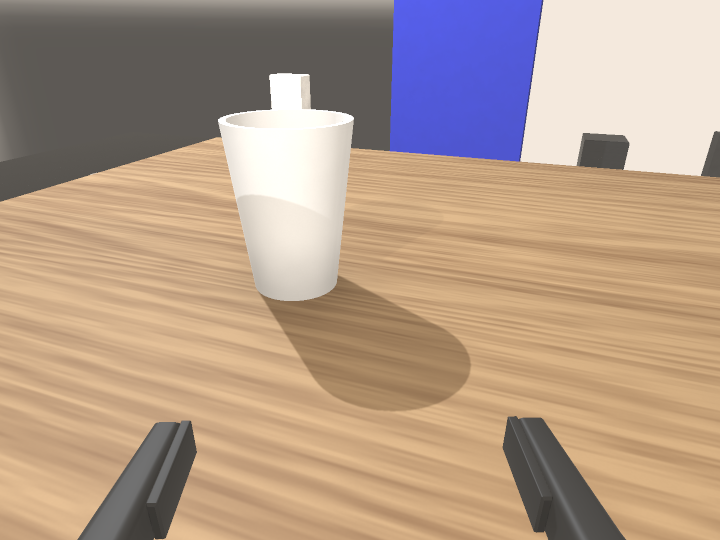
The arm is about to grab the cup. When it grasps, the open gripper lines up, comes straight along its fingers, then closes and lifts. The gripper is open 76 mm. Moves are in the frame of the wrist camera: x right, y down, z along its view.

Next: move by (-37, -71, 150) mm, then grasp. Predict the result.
It's held firmly, and lifts cleanly.
